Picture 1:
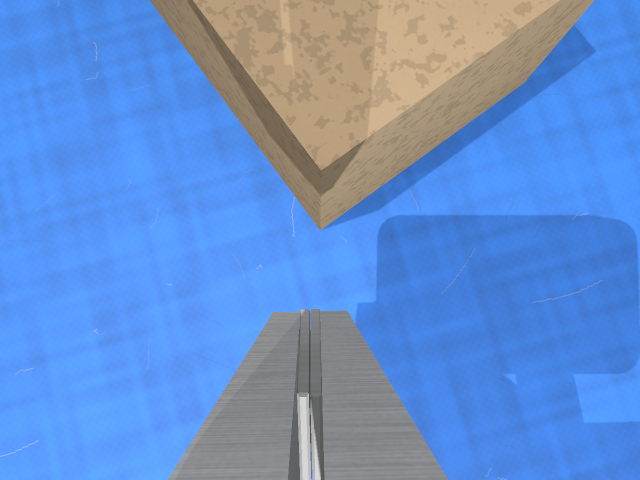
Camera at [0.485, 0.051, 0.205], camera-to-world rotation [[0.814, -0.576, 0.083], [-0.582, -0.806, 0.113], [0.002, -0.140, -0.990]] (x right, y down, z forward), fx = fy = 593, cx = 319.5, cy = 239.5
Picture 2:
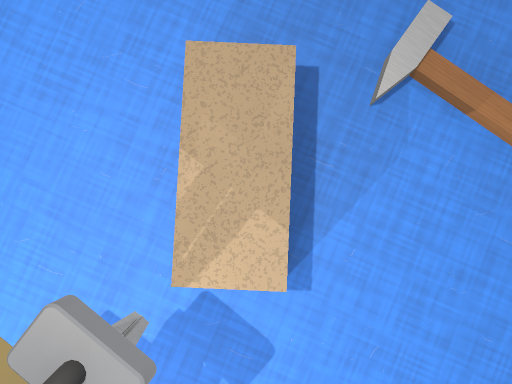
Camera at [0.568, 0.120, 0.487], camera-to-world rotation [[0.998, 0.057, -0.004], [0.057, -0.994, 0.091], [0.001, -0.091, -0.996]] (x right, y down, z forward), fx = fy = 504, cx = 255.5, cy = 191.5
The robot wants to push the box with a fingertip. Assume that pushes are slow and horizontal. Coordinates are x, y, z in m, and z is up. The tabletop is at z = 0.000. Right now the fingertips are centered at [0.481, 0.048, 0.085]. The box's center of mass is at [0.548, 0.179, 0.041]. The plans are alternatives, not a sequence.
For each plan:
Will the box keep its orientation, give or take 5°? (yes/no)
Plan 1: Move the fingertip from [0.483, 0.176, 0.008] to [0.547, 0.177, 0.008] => yes
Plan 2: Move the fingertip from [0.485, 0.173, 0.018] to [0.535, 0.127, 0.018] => no
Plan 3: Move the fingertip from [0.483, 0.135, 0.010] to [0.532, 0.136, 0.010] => no
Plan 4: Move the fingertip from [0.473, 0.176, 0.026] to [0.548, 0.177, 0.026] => yes
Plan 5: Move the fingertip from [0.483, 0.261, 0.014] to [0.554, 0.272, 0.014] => no
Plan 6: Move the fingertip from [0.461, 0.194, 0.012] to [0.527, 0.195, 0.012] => no
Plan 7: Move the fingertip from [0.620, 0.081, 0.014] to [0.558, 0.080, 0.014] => no
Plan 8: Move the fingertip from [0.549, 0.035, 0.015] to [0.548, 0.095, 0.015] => yes
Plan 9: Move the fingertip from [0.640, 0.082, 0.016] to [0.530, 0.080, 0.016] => no
